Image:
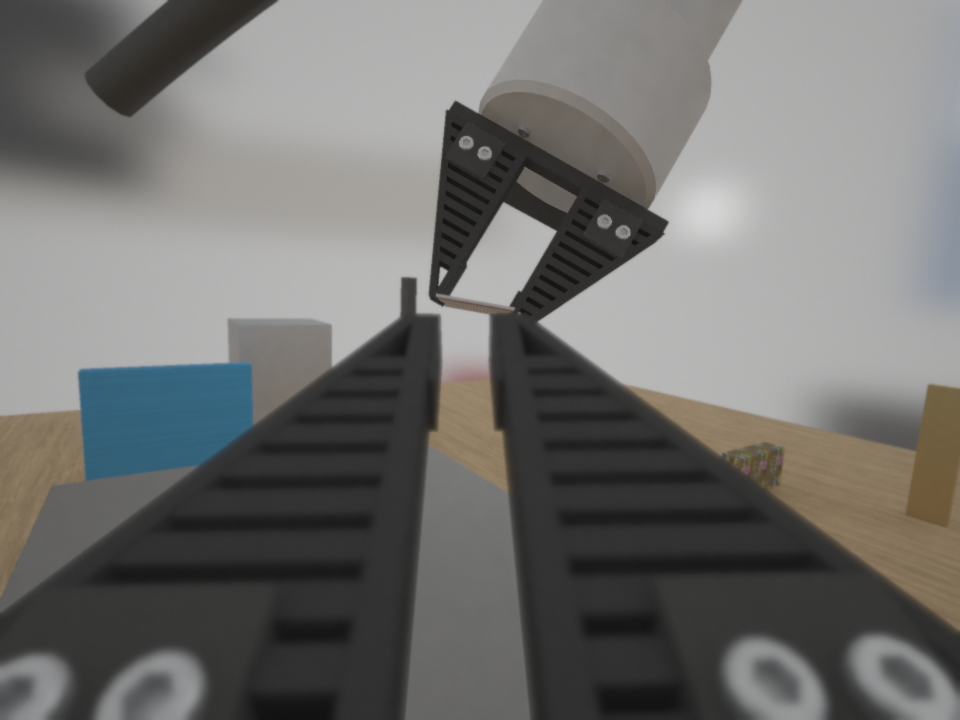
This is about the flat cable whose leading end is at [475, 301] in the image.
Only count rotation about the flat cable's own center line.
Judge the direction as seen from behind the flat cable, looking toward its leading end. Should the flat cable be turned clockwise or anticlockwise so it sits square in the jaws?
Anticlockwise
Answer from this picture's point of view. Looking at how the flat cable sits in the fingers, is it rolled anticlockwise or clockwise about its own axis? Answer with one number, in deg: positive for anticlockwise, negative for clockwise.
20
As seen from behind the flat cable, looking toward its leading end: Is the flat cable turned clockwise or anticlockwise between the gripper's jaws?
Clockwise
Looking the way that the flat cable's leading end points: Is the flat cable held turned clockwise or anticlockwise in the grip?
Clockwise
